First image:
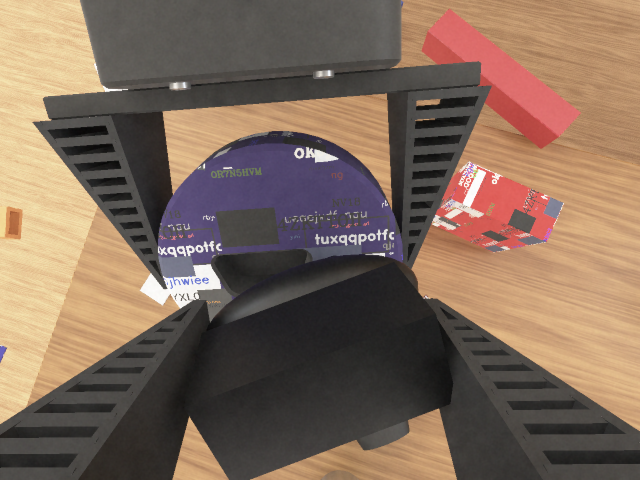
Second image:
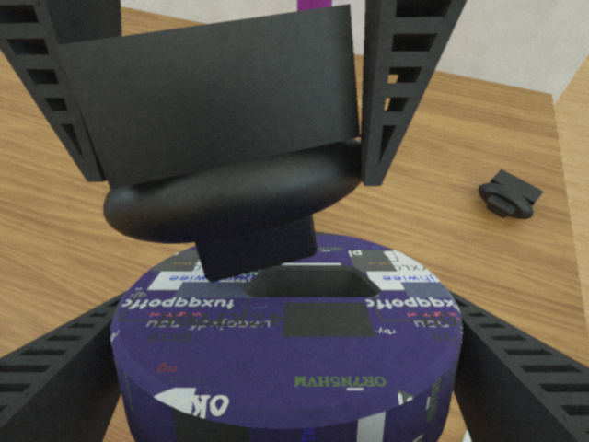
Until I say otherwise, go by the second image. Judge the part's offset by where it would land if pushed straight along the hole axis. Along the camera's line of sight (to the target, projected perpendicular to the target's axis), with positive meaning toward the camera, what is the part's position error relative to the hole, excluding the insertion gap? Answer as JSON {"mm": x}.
{"mm": -1.4}
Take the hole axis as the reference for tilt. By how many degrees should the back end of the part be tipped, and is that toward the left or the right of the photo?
8.8°, toward the right.
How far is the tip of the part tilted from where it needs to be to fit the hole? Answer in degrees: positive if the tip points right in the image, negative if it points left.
+8.8°
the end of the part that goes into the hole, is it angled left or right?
right
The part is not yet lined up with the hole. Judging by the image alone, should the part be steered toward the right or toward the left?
Toward the right
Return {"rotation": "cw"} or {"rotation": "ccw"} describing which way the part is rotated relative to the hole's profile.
{"rotation": "ccw"}
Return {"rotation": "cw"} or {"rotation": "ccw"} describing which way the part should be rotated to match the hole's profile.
{"rotation": "cw"}
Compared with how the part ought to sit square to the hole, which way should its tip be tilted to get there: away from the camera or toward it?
Toward it
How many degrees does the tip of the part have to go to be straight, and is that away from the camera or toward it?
4.9°, toward the camera
